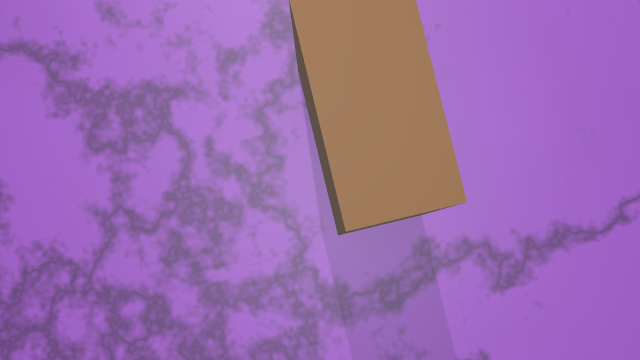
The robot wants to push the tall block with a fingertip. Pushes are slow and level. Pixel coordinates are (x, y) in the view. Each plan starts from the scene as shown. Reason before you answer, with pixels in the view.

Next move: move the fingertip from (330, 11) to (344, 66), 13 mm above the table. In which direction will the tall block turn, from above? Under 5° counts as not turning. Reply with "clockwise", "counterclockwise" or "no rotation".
Center of mass: (366, 124)
The line of the push goes through the center of mass.
That leaves almost no lever to turn it.
Answer: no rotation

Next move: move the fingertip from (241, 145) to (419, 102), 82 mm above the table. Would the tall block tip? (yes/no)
Center of mass: (366, 124)
The push is 82 mm up, and the edge of the base is 16 mm past the center of mass.
Tipping takes table friction over about 0.2, and most tables have more.
Answer: yes

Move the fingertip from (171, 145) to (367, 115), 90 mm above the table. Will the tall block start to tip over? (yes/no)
Center of mass: (366, 124)
The push is 90 mm up, and the edge of the base is 16 mm past the center of mass.
Tipping takes table friction over about 0.2, and most tables have more.
Answer: yes
